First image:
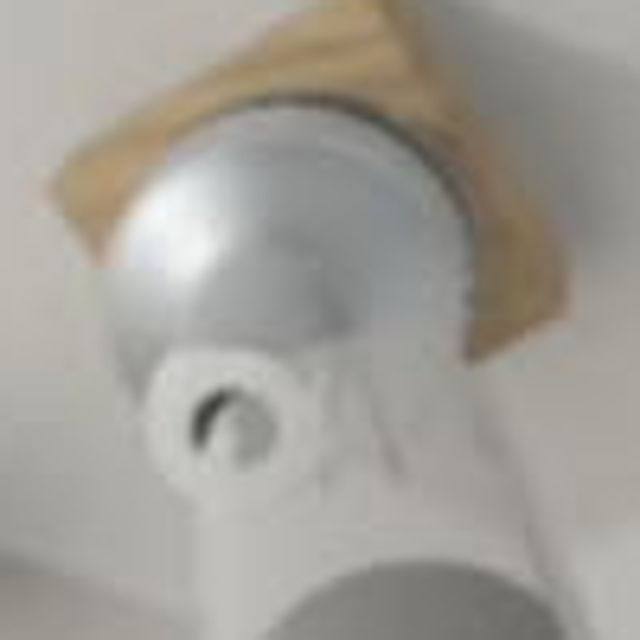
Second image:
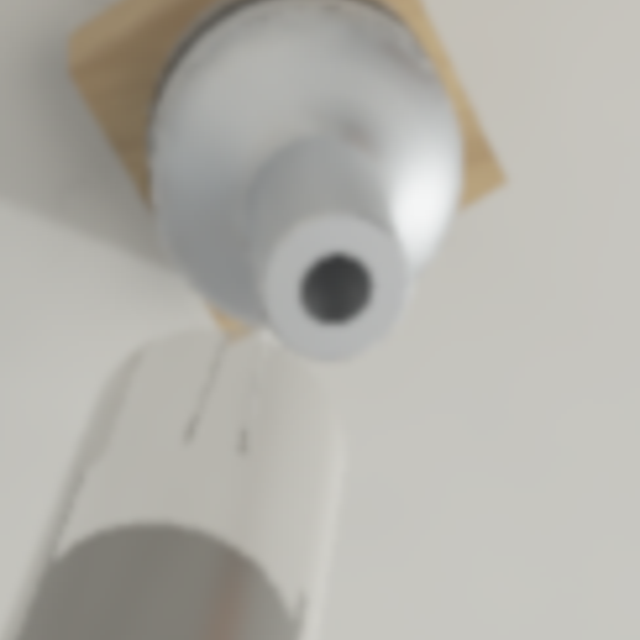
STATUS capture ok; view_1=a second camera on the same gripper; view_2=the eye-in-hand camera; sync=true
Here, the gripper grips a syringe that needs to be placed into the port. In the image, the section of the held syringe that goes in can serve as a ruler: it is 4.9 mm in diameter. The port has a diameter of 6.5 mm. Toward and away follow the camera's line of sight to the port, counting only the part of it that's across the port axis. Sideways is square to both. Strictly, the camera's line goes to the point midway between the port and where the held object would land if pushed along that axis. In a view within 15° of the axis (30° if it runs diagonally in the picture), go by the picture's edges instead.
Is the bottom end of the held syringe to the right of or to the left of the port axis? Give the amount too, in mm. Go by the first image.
right, 5.6 mm
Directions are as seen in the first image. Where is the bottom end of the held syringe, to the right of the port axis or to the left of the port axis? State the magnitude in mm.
right, 5.6 mm
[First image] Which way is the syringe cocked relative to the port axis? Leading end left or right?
left
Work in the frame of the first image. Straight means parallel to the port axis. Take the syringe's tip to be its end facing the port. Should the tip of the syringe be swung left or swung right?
It should be swung right.
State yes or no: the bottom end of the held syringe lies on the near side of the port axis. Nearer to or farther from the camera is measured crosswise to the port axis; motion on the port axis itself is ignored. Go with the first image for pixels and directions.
yes
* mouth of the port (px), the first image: (233, 430)
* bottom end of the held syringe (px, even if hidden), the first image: (340, 370)
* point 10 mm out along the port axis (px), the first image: (210, 483)
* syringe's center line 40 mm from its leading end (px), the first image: (391, 620)
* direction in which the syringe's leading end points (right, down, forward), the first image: [-0.16, -0.32, 0.93]
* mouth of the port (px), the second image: (336, 289)
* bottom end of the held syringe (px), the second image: (243, 346)
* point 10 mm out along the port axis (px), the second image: (348, 335)
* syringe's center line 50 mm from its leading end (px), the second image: (163, 630)
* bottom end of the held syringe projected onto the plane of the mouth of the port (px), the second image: (242, 343)
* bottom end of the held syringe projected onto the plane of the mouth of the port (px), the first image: (341, 367)
